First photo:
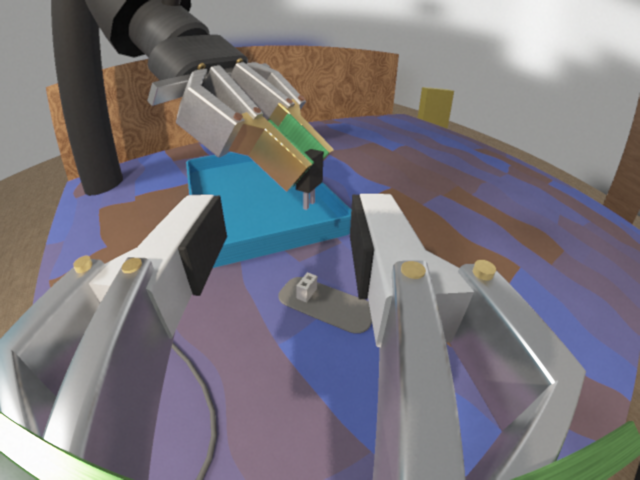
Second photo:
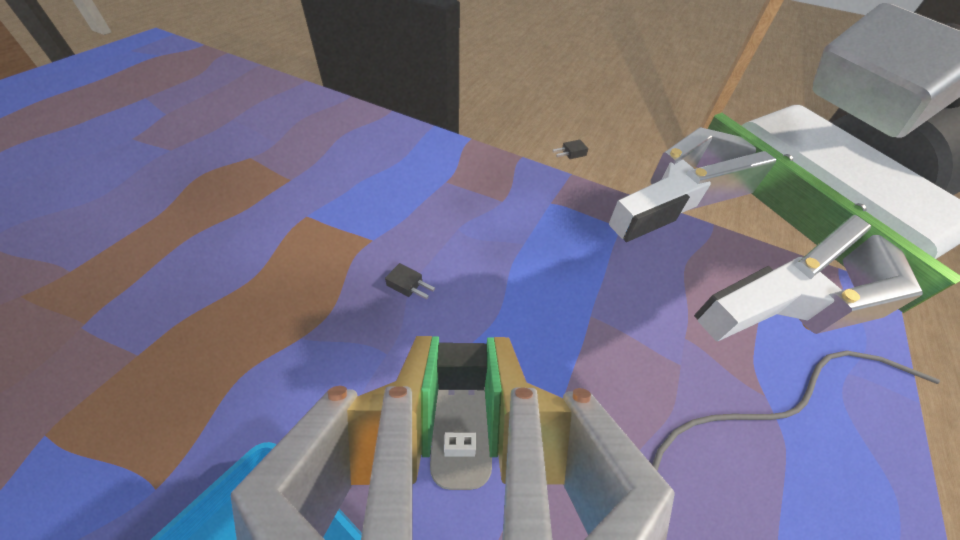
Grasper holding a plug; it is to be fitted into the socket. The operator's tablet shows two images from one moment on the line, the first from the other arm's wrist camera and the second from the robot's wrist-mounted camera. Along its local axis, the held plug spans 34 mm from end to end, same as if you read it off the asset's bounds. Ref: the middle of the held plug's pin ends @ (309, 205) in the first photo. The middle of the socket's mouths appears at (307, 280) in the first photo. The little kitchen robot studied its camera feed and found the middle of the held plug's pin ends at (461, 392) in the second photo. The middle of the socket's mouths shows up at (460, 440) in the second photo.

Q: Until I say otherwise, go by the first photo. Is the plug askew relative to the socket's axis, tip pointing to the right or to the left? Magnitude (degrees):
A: 0 degrees
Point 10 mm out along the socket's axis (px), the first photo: (307, 270)
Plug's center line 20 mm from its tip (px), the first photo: (309, 176)
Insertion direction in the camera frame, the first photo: [-0.04, 0.80, 0.59]
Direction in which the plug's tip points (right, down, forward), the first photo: [-0.03, 0.81, 0.59]
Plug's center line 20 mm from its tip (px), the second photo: (462, 371)
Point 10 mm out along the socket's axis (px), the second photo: (460, 434)
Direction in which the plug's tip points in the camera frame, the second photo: [-0.06, 0.63, 0.77]
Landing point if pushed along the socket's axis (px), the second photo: (460, 439)
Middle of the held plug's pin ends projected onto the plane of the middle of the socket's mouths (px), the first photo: (307, 280)
